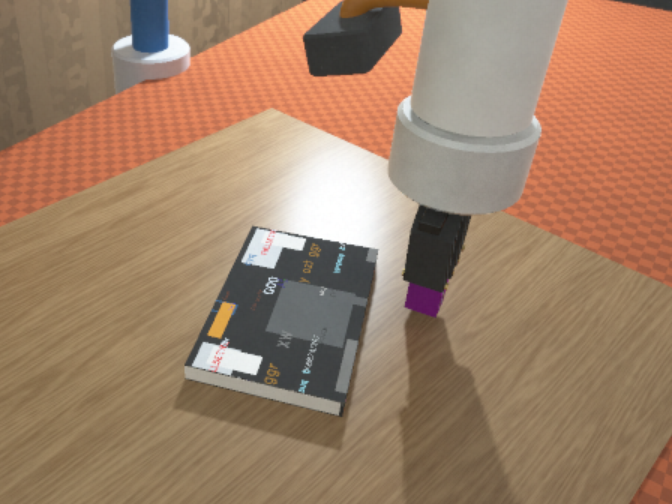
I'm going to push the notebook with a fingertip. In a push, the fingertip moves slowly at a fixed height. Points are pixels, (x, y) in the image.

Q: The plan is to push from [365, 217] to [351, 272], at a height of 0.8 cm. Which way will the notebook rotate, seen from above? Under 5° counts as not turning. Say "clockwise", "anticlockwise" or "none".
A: clockwise
